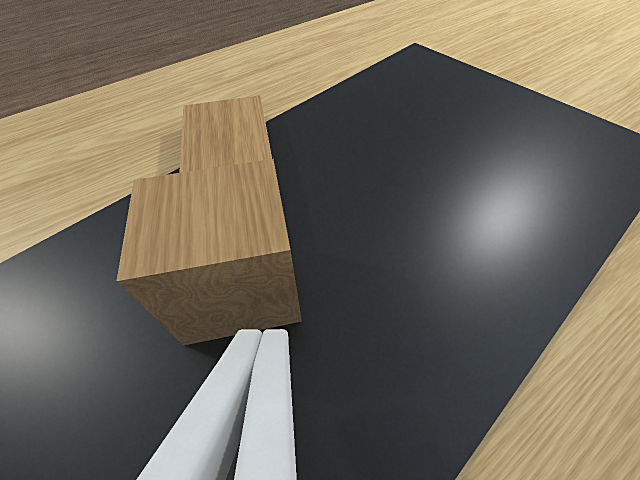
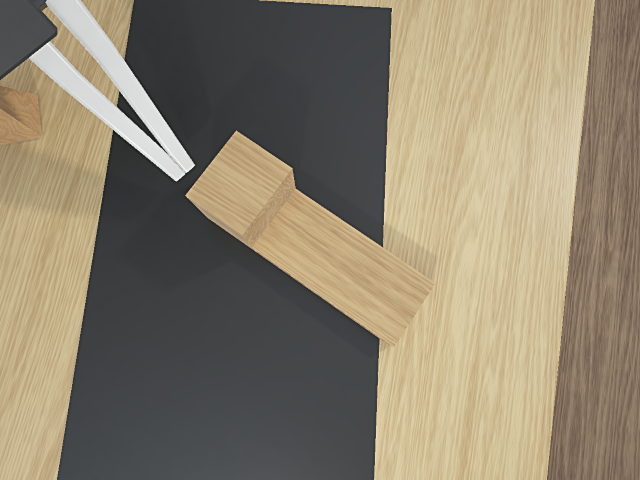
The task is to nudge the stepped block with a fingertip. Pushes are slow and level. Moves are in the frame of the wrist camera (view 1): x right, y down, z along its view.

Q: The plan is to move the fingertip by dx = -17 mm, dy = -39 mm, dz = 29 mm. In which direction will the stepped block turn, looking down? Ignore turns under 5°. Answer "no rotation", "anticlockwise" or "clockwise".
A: no rotation

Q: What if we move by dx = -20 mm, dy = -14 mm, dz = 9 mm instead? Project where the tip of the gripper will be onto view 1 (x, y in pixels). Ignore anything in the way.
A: (212, 302)
